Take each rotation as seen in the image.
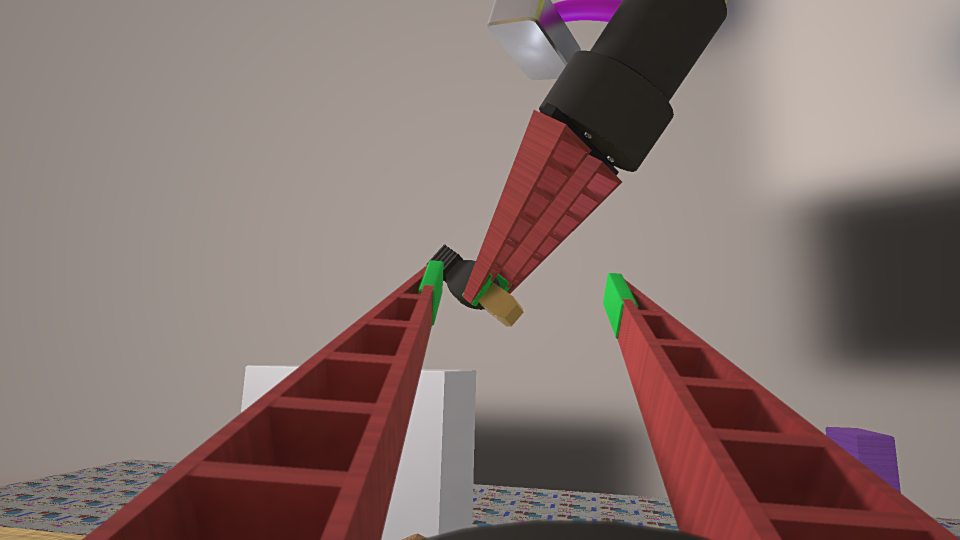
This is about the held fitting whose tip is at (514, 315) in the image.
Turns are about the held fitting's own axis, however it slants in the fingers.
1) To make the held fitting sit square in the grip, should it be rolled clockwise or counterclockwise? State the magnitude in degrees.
17° counterclockwise
